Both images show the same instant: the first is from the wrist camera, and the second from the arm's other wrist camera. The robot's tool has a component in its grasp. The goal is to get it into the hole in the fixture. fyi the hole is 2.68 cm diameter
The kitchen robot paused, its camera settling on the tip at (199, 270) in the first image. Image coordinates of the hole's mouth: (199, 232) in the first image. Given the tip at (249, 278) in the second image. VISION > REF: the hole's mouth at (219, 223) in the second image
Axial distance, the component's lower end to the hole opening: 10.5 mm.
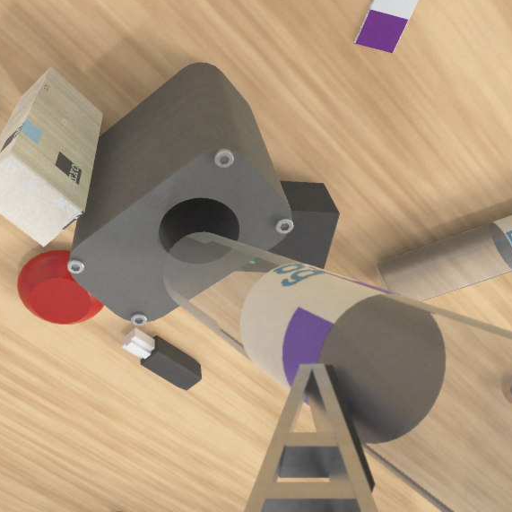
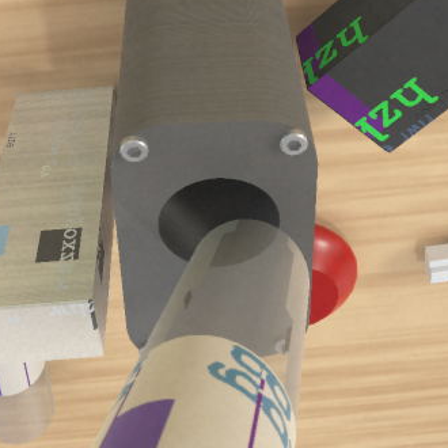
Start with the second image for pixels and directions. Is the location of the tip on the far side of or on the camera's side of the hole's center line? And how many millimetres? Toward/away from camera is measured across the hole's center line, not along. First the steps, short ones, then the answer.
The second image: tip at (249, 278), hole at (219, 223)
The first image: tip at (199, 270), hole at (199, 232)
Let g be the gap along the axis, d the offset away from the second image's camera, and s the offset to the right in the second image
s ≈ 5.5 mm
In the second image it looks 11.3 mm out along the axis: 0.72 g + 0.69 d - 0.01 s = 11.3
In the first image it looks -1.3 mm across the axis (right is positive): -0.81 d + 0.58 s = -1.3
Solving: g = 10.5 mm, d = 5.5 mm
So: 5.5 mm to the far side

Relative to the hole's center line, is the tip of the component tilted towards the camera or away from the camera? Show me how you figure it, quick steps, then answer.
If it were straight, the component would be seen about 50° from end-on
It's seen about 20° from end-on
Its rear end leans 50 - 20 = 30° towards the camera, so its tip points away from the camera
So: Away

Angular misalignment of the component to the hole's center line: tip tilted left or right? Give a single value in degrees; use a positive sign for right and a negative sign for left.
9
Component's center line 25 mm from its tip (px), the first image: (231, 287)
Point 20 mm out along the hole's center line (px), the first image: (204, 270)
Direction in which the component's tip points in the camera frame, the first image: [-0.26, -0.04, 0.96]
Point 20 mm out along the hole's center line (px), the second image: (224, 300)
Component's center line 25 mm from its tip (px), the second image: (234, 326)
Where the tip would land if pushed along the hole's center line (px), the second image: (245, 239)
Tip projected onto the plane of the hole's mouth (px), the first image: (197, 250)

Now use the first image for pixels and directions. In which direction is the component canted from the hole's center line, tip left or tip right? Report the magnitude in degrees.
19° left

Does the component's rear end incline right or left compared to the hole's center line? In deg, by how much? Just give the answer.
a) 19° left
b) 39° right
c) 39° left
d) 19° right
d
